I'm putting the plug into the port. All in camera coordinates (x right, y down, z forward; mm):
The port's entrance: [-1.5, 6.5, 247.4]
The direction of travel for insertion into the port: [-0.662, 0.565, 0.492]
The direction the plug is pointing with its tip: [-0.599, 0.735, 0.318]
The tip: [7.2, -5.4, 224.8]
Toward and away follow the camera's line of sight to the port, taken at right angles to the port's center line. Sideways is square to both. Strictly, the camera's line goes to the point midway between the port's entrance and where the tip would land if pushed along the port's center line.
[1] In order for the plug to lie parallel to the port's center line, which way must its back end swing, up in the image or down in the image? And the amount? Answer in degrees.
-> 10° down

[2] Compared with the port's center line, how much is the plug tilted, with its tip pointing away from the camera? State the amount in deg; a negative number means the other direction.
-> -11

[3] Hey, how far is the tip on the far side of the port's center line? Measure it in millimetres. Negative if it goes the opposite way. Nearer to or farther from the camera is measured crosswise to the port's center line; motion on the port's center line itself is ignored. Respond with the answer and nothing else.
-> -12.6
